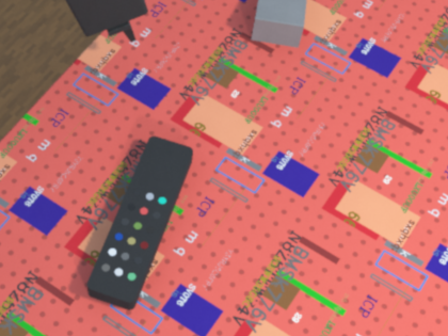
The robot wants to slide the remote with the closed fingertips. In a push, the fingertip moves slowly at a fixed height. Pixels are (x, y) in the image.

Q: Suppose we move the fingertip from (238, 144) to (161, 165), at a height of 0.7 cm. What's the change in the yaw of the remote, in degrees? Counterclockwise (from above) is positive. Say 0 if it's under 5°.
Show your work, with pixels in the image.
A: In the image, it goes mostly left.
The center of mass is at (142, 219).
The push's line passes above the center of mass.
Pushing left, above the center of mass, turns it counterclockwise.
Answer: 14
